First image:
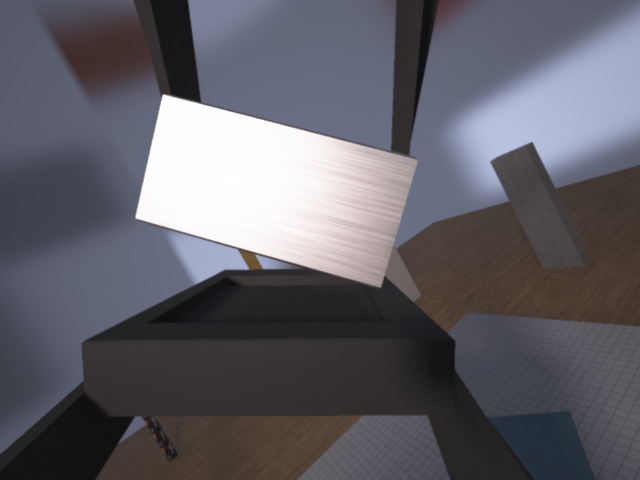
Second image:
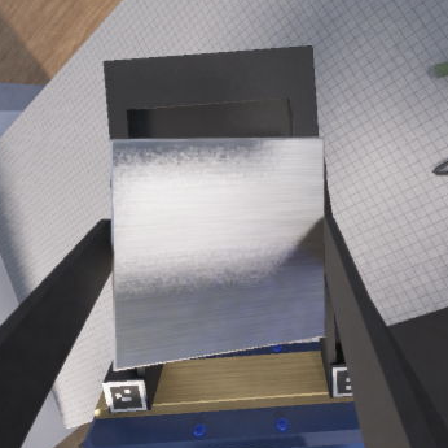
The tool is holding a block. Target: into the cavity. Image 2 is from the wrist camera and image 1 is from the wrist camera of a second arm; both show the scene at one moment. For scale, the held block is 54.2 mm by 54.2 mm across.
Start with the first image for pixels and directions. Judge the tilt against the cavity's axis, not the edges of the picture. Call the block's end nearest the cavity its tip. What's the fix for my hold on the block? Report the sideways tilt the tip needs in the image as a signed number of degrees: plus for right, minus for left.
15.7°
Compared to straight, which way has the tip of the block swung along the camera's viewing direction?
Away from the camera
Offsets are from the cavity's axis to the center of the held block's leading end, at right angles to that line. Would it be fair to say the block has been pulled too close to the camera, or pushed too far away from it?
pulled
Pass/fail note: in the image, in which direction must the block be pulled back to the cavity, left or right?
Right
